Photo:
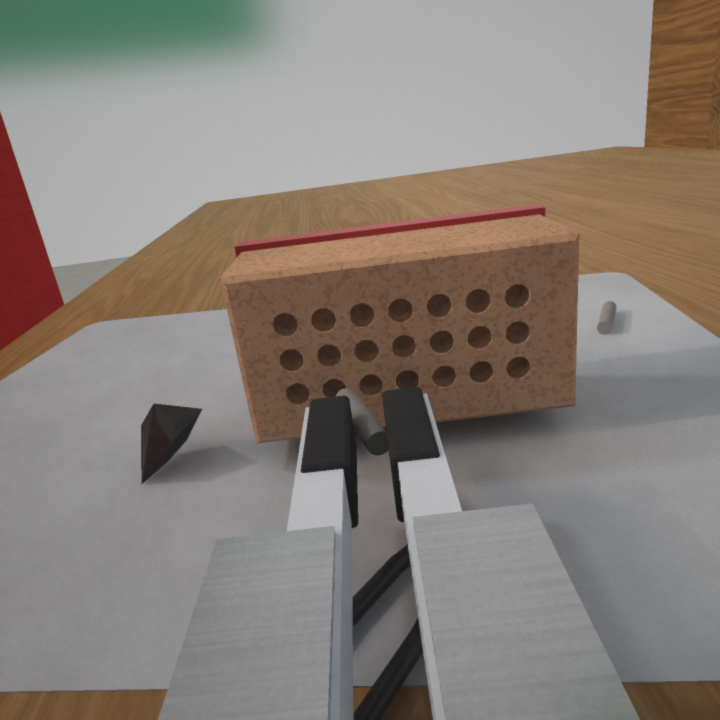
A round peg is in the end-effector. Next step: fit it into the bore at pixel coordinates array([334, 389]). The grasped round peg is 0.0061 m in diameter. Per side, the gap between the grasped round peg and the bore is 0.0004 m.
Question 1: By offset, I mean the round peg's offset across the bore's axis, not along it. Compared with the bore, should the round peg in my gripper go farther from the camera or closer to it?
It should go farther from the camera.
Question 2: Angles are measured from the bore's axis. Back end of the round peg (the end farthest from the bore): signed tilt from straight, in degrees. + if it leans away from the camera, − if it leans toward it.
-4°
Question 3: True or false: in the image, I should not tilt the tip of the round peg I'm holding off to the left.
True
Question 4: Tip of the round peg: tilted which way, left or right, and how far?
16° to the left
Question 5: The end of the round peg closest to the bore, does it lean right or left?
It leans left.
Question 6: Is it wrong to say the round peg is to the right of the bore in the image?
No
